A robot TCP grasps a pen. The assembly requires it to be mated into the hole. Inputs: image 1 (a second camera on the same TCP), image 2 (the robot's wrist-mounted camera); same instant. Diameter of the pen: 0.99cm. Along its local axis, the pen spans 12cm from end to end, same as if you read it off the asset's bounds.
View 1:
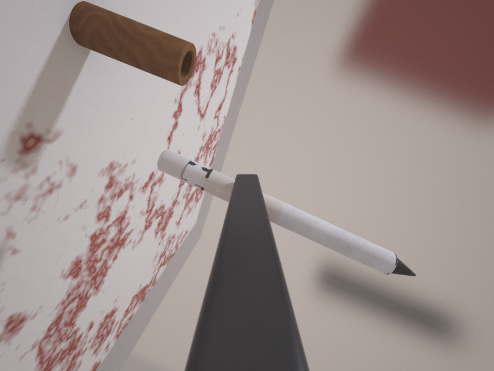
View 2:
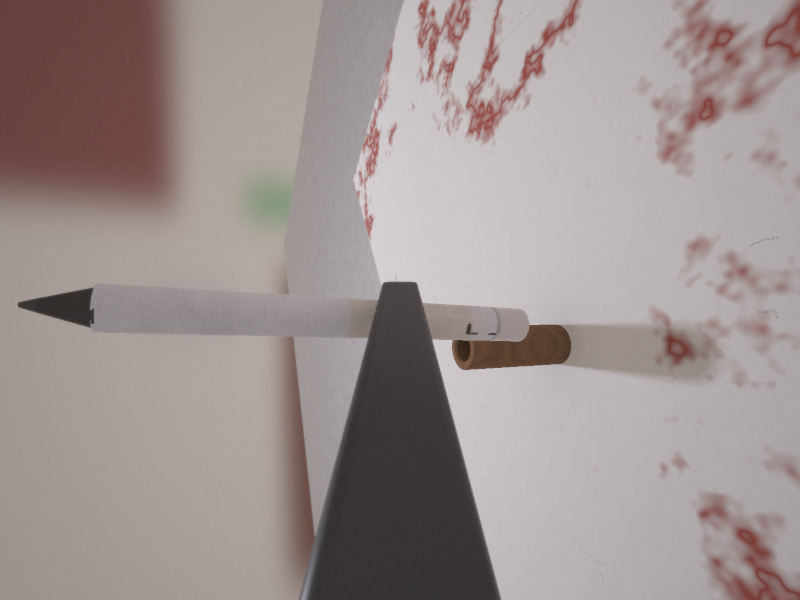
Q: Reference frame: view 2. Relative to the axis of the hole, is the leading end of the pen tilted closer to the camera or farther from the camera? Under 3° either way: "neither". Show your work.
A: If it were straight, the pen would be seen about 52° from end-on
It's seen about 50° from end-on
Its tail end leans 52 - 50 = 2° closer to the camera, so its leading end points farther from the camera
=> neither

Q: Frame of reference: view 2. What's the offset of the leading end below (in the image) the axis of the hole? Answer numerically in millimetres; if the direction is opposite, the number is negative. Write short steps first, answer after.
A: Leading end at (520, 325), hole at (462, 348)
Gap along the axis ≈ 2.4 mm
Pushed straight in, it lands at (526, 324)
Its miss has a component of 20.8 px up in the image
Scale that way ≈ 2.9 px/mm
Offset = 20.8 / 2.9 = 7.2 mm
=> -7.2

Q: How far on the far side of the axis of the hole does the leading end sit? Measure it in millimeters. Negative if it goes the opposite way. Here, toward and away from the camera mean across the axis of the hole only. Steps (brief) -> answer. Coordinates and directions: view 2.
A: View 2: leading end at (520, 325), hole at (462, 348)
View 1: leading end at (161, 158), hole at (187, 65)
Let g be the gap along the axis, d the offset away from view 2's camera, and s the offset downward in view 2
s ≈ -7.2 mm
In view 2 it looks -17.9 mm out along the axis: 0.86 g + 0.51 d + 0.01 s = -17.9
In view 1 it looks 39.3 mm across the axis (down is positive): -0.94 d - 0.34 s = 39.3
Solving: g = 2.5 mm, d = -39.2 mm
=> -39.2

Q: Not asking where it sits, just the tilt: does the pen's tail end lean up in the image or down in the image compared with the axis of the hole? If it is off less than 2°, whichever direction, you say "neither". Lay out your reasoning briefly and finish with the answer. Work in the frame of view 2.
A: Leading end at (520, 325)
50 mm back along its center line: (365, 318)
If it were straight, that would be at (363, 327)
The difference has a component of 8.7 px up in the image
At about 3.87 px/mm, that's 8.7 / 3.87 = 2.2 mm
Its tail end leans asin(2.2 / 50) = 3° that way, so its leading end points down in the image
=> up
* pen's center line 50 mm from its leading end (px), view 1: (267, 207)
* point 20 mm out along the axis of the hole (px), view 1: (233, 83)
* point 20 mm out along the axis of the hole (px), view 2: (415, 349)
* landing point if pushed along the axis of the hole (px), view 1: (156, 156)

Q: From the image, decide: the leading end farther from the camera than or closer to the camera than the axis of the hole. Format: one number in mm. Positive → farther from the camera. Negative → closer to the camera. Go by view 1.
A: 0.5
